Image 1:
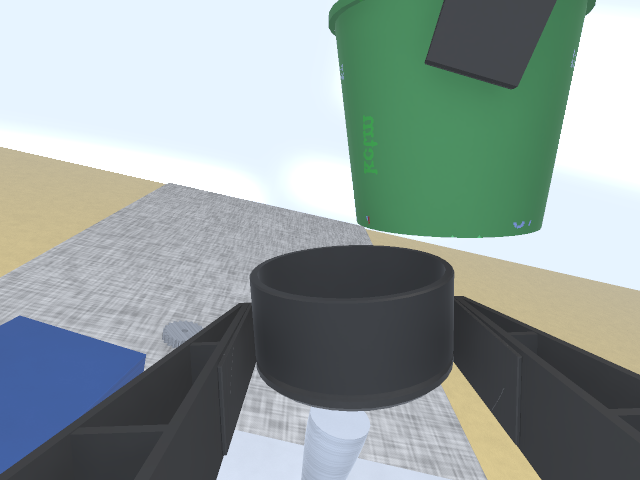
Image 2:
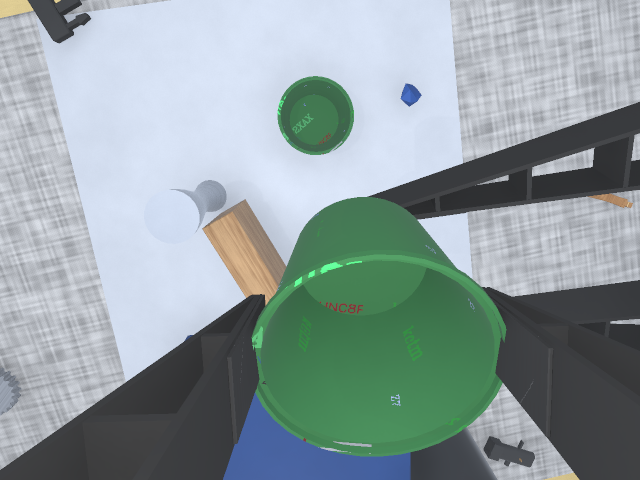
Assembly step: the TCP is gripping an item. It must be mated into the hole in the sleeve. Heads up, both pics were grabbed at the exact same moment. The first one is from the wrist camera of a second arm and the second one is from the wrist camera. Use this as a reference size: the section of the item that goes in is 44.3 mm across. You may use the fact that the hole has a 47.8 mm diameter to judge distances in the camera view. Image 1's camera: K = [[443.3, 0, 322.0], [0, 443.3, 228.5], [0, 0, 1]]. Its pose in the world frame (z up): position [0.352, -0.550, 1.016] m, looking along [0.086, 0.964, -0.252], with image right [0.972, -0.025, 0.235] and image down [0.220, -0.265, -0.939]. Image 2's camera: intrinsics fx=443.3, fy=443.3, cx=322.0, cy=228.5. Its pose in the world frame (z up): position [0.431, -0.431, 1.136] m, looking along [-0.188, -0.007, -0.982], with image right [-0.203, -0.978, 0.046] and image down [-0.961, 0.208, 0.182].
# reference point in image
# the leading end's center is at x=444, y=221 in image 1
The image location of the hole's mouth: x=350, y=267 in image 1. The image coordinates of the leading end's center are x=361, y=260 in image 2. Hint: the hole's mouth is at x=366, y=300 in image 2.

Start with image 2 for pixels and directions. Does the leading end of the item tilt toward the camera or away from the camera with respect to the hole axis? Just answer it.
away

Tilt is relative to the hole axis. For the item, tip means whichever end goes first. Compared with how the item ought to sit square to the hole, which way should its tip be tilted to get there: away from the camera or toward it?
Toward it

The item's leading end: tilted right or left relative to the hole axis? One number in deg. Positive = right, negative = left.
1.1

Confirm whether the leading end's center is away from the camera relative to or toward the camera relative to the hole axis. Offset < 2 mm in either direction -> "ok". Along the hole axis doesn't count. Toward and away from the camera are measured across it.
toward

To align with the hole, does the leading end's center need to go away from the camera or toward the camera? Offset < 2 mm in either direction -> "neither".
away
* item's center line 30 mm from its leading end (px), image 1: x=448, y=99
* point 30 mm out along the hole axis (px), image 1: x=345, y=149
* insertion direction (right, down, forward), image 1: [0.05, 0.98, 0.18]
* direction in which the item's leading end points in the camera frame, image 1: [0.01, 0.99, 0.16]
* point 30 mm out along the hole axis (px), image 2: x=376, y=358
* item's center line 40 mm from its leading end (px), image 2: x=373, y=340
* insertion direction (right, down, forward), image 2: [-0.02, -0.46, 0.89]
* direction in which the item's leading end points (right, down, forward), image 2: [0.01, -0.43, 0.90]
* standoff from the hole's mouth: 10.9 mm
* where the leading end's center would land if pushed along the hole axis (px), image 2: x=358, y=244
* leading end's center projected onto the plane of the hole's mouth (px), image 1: x=444, y=263
